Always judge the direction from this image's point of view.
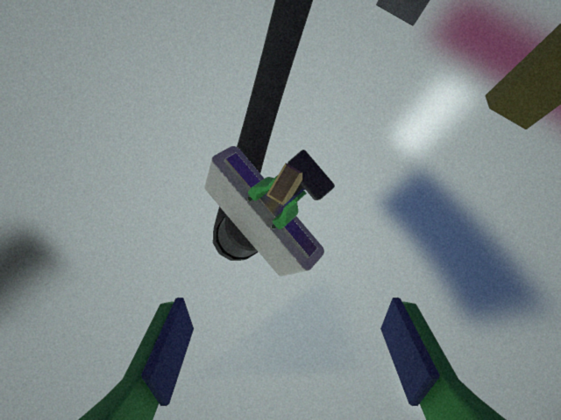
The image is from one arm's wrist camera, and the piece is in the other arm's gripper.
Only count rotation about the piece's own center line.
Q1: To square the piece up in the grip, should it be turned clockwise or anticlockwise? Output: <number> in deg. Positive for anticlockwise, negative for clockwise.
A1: -18
